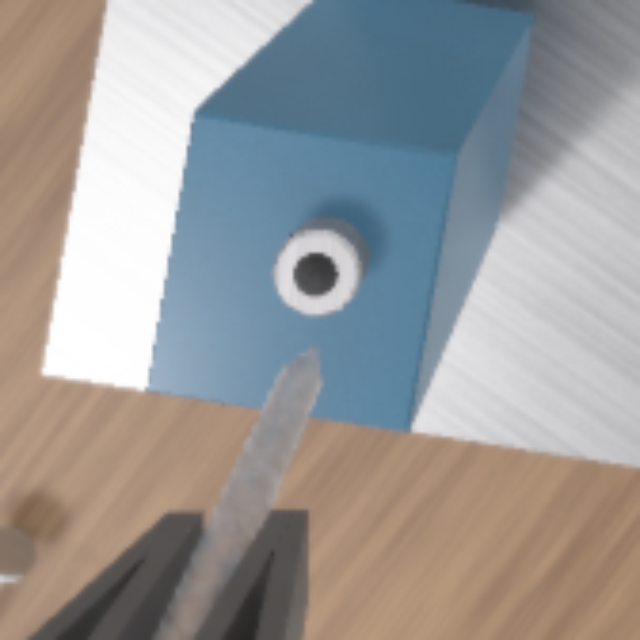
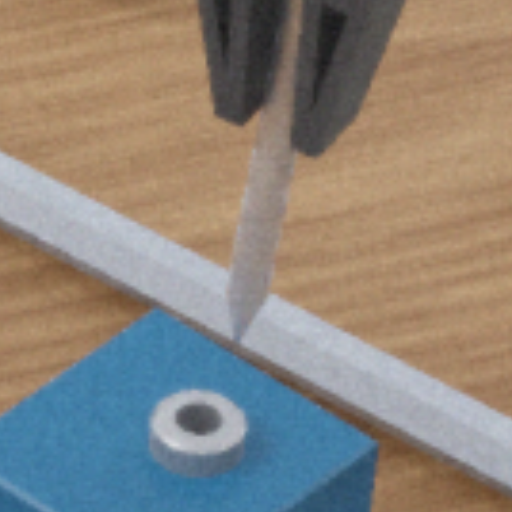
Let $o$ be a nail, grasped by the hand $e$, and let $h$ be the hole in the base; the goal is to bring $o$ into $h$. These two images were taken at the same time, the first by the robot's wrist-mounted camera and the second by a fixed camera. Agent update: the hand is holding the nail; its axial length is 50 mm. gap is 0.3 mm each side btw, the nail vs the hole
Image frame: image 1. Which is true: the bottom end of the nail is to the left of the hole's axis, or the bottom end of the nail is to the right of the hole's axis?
right
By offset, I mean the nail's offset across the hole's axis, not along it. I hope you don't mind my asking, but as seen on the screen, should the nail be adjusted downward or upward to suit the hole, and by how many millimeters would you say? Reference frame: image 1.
Upward, 1.1 mm
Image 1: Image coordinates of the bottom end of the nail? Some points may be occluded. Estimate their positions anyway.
(314, 348)
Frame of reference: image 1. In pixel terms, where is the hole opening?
(315, 274)
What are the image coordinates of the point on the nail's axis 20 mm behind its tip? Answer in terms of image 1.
(253, 484)
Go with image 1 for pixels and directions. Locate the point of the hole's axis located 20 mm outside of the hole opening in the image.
(241, 386)
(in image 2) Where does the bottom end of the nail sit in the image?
(237, 339)
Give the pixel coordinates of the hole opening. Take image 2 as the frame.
(199, 418)
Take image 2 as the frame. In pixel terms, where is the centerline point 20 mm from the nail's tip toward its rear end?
(271, 170)
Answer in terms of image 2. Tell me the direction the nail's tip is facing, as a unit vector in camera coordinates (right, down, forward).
[-0.12, 0.65, 0.75]
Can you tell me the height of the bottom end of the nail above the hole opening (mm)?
11.8 mm
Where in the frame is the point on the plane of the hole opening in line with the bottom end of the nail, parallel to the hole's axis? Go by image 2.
(226, 440)
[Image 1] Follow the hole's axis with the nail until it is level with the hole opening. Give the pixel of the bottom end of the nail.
(352, 285)
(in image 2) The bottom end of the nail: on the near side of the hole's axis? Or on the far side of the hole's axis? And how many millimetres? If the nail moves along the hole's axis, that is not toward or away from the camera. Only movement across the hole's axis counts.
near side, 2.6 mm
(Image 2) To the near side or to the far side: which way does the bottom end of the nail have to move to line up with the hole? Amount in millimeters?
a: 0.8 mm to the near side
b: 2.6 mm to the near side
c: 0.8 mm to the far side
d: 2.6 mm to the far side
d
